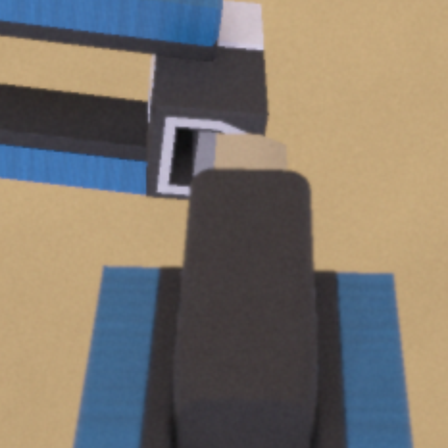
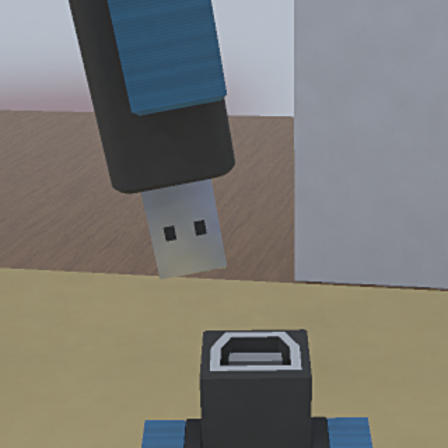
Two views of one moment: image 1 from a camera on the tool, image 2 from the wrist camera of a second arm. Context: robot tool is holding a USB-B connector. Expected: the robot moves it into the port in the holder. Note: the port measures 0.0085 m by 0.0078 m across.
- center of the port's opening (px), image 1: (206, 158)
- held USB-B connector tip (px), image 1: (251, 166)
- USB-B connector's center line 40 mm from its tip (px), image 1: (244, 406)
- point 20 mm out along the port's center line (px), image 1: (208, 278)
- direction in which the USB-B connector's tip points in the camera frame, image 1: [0.02, -0.55, 0.84]
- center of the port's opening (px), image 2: (255, 351)
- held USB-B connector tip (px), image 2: (191, 261)
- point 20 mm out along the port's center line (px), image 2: (253, 193)
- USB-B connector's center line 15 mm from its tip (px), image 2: (167, 143)
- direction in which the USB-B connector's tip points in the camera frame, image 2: [0.15, 0.83, 0.54]
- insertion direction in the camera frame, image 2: [0.01, 0.87, 0.49]
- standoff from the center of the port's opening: 10.3 mm
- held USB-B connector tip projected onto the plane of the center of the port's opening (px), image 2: (195, 338)
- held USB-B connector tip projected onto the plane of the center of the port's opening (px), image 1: (247, 108)

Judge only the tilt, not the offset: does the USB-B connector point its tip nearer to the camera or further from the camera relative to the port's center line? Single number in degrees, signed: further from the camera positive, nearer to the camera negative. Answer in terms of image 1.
8.4

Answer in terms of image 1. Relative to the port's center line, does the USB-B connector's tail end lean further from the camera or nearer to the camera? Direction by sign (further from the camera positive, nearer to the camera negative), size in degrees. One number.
-8.4

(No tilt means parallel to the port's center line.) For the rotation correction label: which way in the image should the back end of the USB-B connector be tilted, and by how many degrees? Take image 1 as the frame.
Right, 2.6°

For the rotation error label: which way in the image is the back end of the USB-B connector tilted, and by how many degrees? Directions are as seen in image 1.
Left, 2.6°

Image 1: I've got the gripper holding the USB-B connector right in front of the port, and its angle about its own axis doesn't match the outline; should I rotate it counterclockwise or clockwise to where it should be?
Rotate it 6.2° clockwise.

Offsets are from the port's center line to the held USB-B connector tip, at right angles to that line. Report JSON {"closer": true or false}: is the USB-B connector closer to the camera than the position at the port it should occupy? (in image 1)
{"closer": true}

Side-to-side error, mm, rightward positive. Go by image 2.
-7.4 mm
